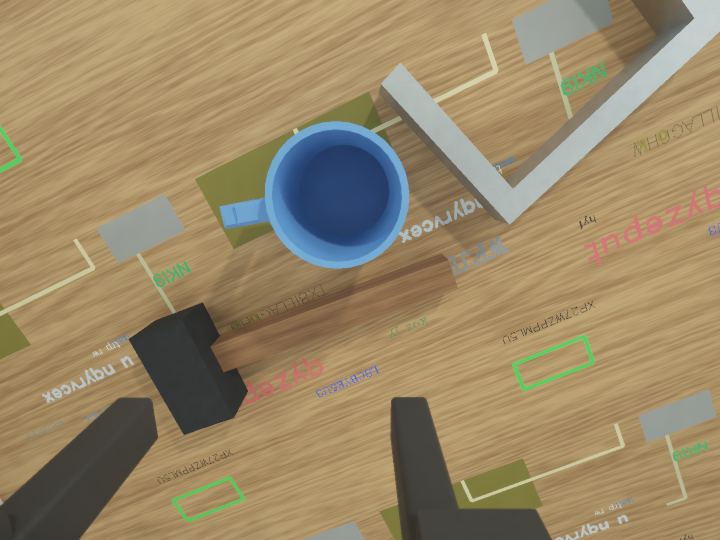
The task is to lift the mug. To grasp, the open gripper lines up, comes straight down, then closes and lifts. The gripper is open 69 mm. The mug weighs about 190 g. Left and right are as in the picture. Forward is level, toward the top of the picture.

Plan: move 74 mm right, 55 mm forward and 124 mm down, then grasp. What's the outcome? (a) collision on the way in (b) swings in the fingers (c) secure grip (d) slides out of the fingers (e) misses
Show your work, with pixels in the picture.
Open fingertips: (384, 202) and (502, 202)
Their height above the table: 49 mm
Way in: clear.
The fingers overlap it by 39 mm from their tips.
Width at the pads: 3 mm
Once gripped, the pads press on it head-on.
Weight: about 190 g
Center of mass: (331, 195), 39 mm horizontally from the middle of where it's gripped
The pads can hold that.
Answer: c
